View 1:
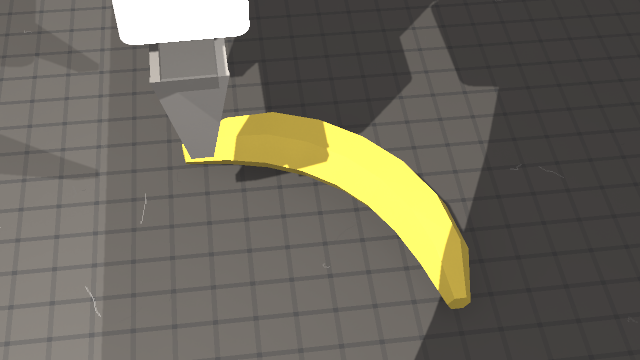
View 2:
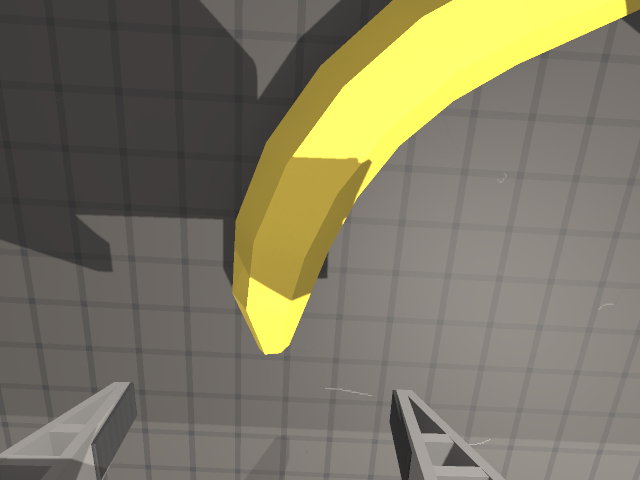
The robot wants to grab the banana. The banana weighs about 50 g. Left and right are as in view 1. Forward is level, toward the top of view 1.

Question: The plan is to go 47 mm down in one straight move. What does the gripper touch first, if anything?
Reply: The table
